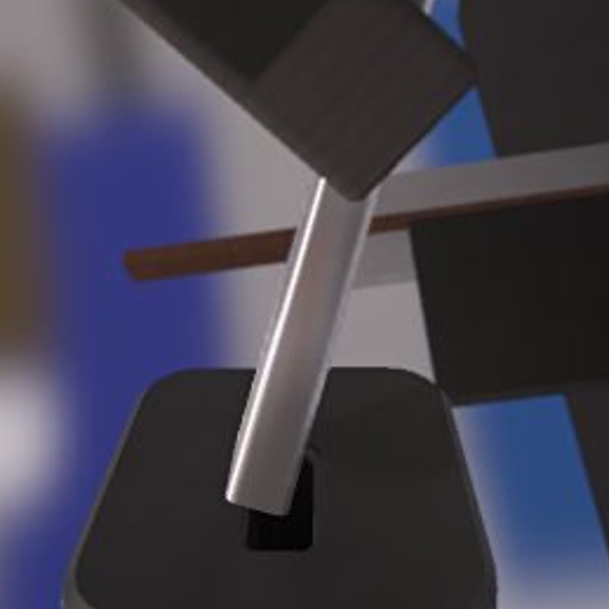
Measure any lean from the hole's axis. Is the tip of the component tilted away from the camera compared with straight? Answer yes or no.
no

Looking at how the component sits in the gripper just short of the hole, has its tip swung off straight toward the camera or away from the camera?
Its tip has swung 12.3° toward the camera.

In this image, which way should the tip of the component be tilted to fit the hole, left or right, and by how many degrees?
Right, 17.3 degrees

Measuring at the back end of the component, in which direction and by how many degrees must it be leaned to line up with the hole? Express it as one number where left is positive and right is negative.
+17.3°

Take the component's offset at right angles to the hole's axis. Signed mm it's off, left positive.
1.9 mm
